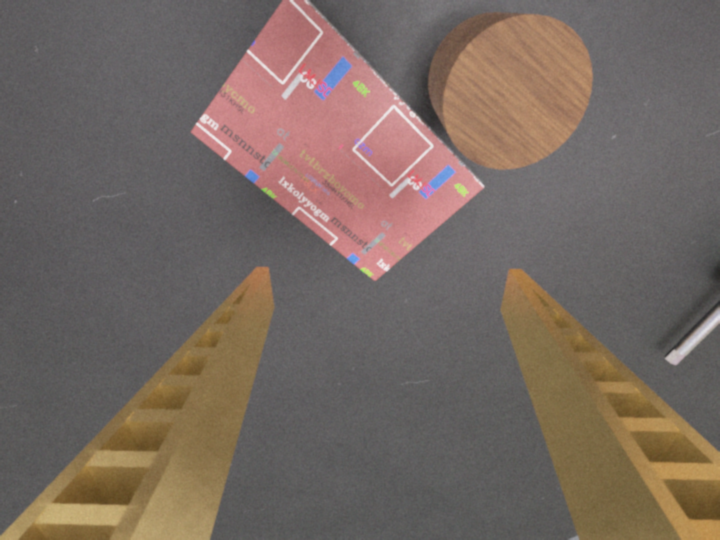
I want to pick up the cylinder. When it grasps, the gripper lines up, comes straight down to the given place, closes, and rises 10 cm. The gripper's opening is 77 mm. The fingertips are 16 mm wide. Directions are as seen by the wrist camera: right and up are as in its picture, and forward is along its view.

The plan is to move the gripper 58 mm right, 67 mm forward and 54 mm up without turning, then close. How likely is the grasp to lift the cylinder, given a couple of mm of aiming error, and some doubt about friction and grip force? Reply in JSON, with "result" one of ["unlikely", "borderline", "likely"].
{"result": "unlikely"}

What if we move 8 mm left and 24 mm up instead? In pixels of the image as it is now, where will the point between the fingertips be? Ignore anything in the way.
[363, 217]

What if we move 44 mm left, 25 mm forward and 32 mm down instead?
[271, 368]

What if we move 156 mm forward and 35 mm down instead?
[372, 328]

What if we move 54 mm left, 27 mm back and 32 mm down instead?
[192, 414]
